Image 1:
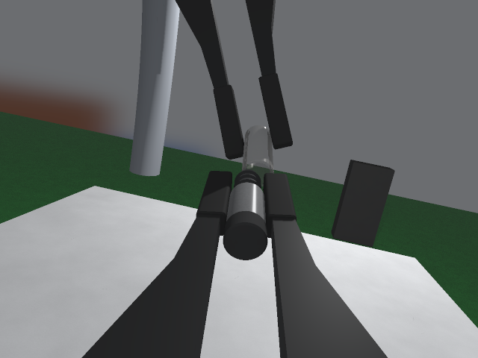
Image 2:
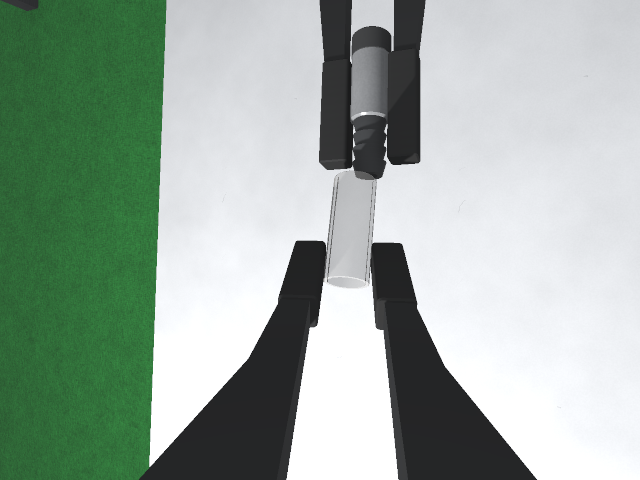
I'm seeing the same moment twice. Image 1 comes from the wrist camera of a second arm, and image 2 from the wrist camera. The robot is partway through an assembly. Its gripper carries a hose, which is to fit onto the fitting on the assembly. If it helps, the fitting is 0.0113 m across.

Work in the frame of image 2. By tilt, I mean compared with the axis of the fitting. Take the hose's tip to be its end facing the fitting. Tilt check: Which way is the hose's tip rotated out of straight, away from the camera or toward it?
The tip is rotated 11° away from the camera.

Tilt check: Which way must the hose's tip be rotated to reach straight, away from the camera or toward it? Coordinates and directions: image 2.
The tip must be rotated 11° toward the camera.

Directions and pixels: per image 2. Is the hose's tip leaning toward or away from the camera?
It's leaning away from the camera.

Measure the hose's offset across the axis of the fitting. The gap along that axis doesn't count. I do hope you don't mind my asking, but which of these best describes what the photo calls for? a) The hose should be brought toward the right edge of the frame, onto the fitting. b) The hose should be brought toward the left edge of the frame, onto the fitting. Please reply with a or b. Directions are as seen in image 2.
a

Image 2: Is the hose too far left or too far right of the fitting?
left

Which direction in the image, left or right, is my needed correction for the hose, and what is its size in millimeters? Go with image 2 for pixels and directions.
Right, 4.4 mm

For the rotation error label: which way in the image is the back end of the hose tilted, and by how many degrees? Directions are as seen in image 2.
Left, 3°

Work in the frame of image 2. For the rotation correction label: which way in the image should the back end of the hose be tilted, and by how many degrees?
Right, 3°
